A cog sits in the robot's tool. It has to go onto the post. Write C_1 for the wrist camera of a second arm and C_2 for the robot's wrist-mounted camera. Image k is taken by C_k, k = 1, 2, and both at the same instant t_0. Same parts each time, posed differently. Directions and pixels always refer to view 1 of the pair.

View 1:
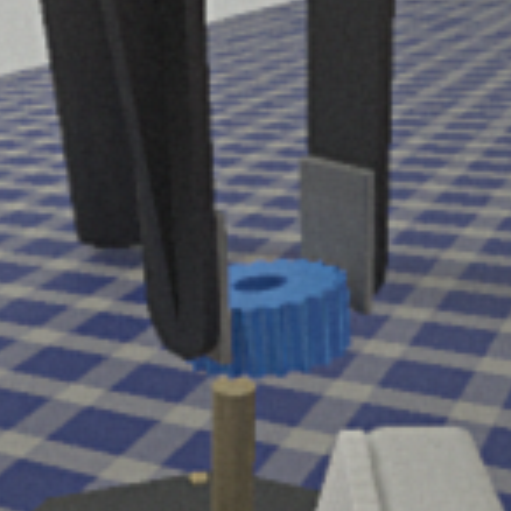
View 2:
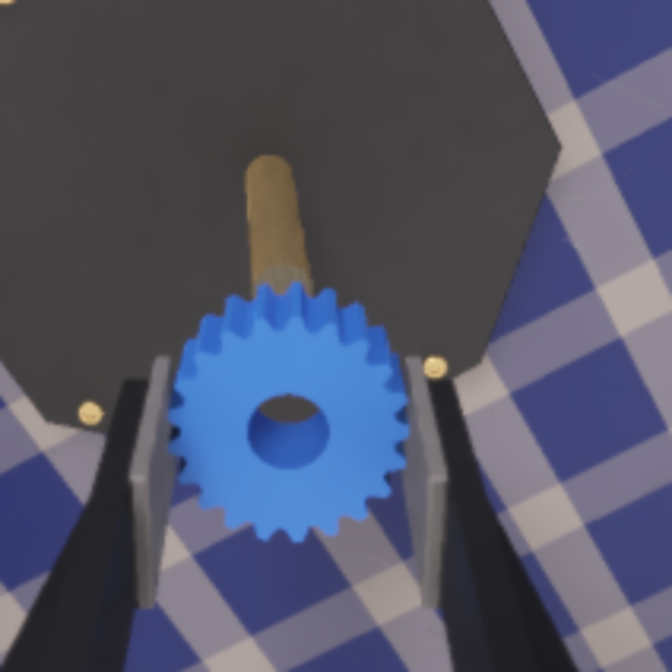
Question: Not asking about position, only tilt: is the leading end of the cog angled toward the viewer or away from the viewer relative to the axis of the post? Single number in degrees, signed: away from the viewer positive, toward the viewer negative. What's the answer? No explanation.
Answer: -2.2
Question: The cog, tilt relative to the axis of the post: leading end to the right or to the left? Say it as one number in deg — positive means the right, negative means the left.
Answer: 6.9
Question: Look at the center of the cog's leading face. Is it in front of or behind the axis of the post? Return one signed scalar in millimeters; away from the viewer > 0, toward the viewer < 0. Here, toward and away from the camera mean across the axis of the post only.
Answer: -7.6
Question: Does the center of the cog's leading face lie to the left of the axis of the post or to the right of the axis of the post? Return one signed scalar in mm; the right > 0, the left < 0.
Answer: 6.6
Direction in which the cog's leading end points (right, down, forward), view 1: [0.15, 0.94, 0.32]
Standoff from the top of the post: 11.6 mm

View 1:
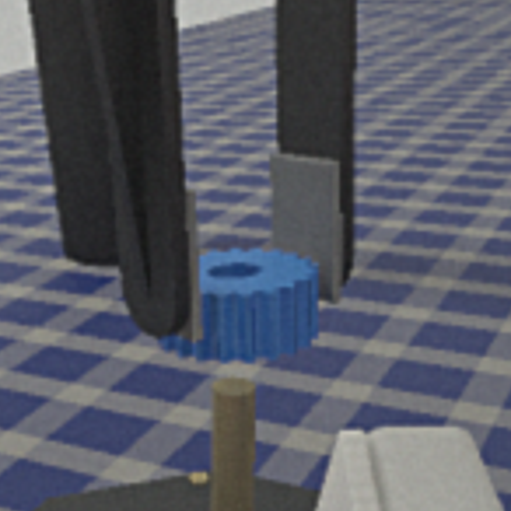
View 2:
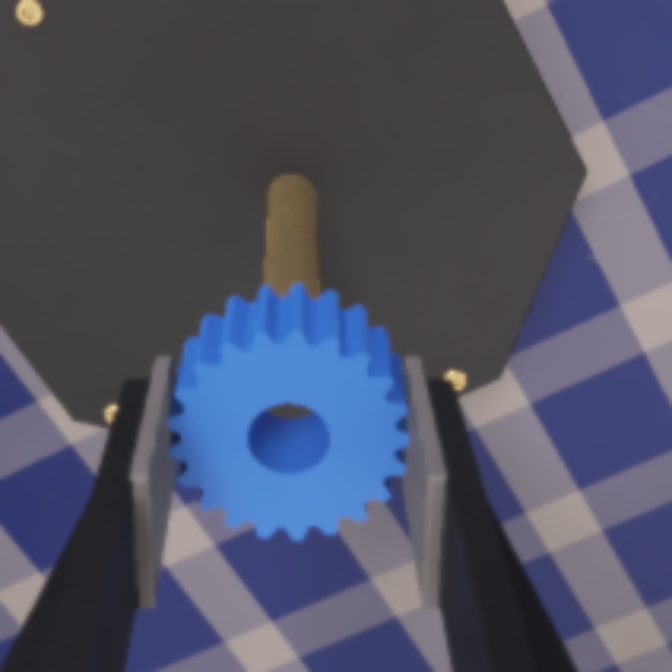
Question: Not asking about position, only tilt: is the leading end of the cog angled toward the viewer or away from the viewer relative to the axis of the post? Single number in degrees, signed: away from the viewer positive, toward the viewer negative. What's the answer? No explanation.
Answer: -1.7
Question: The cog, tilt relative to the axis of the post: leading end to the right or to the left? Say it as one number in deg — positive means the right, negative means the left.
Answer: 3.0
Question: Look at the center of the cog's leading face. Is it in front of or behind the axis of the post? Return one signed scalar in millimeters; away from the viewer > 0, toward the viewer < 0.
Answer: -1.3
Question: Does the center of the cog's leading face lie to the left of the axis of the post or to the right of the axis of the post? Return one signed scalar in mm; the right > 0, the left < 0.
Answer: 0.6
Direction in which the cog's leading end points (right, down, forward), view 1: [0.09, 0.94, 0.34]
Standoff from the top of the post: 11.9 mm

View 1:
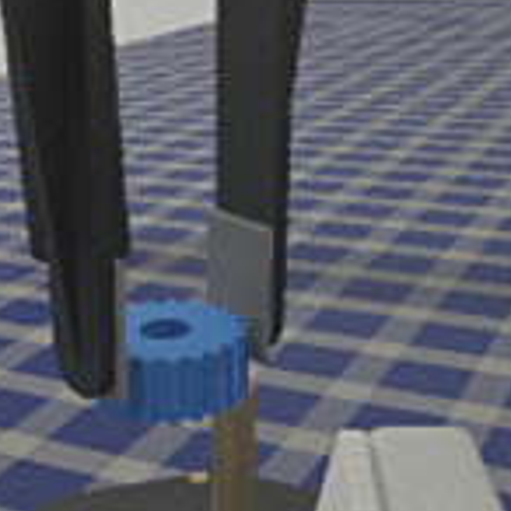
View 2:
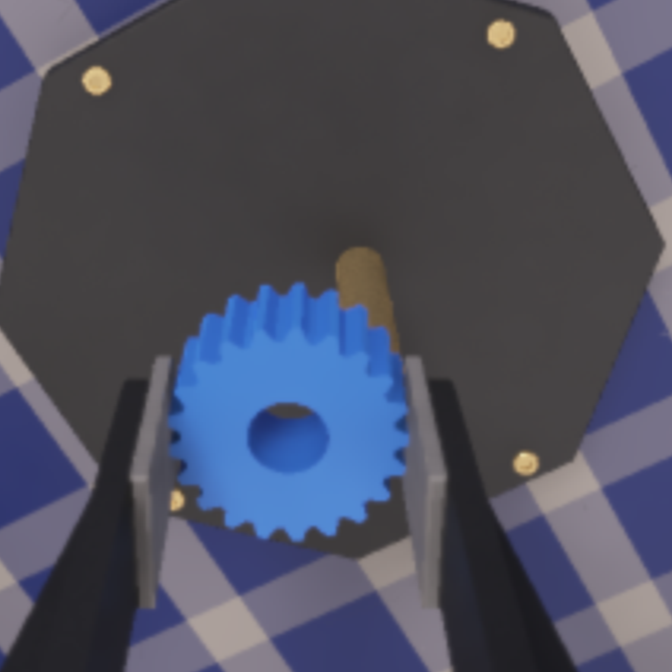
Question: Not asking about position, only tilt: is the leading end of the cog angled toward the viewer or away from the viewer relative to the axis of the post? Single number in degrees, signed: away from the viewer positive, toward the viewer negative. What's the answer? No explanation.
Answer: 1.3
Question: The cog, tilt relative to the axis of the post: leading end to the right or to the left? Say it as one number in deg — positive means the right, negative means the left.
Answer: 1.6
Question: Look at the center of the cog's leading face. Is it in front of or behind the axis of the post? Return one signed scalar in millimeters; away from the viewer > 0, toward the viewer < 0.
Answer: -3.7
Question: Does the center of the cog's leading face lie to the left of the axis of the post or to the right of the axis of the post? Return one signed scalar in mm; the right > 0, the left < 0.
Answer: -13.5
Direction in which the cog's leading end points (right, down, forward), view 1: [0.07, 0.92, 0.39]
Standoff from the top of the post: 0.7 mm
